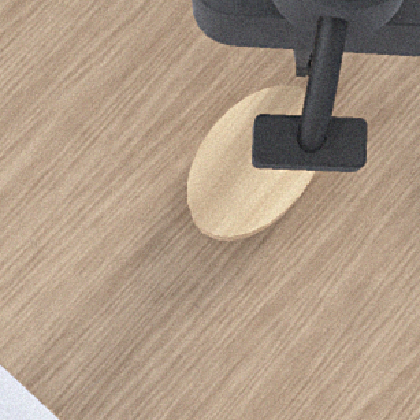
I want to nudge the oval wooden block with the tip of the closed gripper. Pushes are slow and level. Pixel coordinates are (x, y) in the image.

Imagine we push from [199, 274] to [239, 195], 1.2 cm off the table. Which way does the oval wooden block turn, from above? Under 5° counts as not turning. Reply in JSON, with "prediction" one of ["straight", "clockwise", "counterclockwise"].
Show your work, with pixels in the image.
In the image, it goes mostly up.
The center of mass is at [256, 163].
The push's line passes through the center of mass.
Pushing up, through the center of mass, slides it with almost no turn.
Answer: {"prediction": "straight"}
